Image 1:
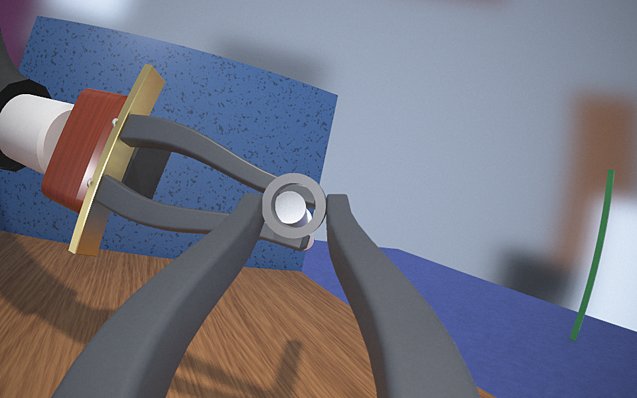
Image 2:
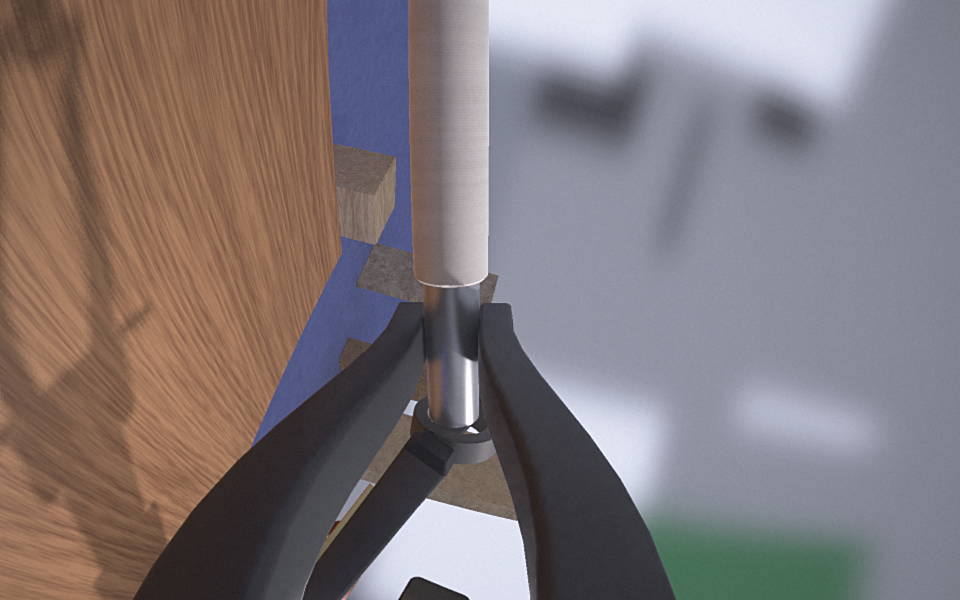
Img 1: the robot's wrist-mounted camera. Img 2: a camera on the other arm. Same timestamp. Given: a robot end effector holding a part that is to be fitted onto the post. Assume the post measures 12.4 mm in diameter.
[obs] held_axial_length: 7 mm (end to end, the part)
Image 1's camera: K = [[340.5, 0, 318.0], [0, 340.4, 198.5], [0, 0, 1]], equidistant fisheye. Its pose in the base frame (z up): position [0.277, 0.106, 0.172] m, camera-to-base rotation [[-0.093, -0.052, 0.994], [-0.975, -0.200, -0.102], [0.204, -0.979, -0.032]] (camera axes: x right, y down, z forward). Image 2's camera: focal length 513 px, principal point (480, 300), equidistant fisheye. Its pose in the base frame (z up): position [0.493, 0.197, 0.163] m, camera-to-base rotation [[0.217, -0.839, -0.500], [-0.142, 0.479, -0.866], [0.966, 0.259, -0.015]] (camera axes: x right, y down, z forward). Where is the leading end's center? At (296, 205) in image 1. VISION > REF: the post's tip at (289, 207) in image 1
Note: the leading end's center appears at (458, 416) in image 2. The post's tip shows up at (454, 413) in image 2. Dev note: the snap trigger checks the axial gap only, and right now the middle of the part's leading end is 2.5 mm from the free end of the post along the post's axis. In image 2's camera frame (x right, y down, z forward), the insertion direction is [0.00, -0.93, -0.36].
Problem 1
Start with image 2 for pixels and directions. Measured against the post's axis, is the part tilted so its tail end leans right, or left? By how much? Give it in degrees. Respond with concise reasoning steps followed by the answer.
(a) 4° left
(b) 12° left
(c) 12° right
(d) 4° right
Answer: Leading end at (458, 416)
10 mm back along its center line: (451, 447)
If it were straight, that would be at (459, 447)
The difference has a component of 7.9 px left
At about 3.78 px/mm, that's 7.9 / 3.78 = 2.1 mm
Its tail end leans asin(2.1 / 10) = 12° that way, so its leading end points right
=> b
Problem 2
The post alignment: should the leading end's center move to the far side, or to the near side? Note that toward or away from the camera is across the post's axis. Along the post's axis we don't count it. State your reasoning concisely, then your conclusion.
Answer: Leading end at (458, 416), post at (454, 413)
Gap along the axis ≈ 2.5 mm
Pushed straight on, it lands at (458, 407)
Its miss has a component of 5.5 px to the far side
Scale that way ≈ 2.19 px/mm
Offset = 5.5 / 2.19 = 2.5 mm
=> Near side
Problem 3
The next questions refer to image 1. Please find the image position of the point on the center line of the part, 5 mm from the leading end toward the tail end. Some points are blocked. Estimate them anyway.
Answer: (293, 205)
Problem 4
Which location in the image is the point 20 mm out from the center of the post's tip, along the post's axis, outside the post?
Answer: (284, 195)
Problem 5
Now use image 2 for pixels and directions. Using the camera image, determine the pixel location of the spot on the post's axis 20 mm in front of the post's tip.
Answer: (455, 474)
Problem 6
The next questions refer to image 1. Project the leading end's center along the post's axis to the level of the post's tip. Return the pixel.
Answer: (296, 207)
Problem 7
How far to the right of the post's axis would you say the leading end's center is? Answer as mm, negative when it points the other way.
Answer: 2.7
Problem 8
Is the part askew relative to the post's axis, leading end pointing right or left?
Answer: Right
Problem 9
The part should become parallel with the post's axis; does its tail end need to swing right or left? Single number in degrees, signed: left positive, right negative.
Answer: -6
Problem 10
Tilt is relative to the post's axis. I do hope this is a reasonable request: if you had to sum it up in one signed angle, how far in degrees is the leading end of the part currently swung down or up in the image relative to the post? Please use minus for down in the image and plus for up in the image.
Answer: +10°
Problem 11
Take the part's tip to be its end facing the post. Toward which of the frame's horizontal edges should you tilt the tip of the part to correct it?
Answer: Toward the bottom edge
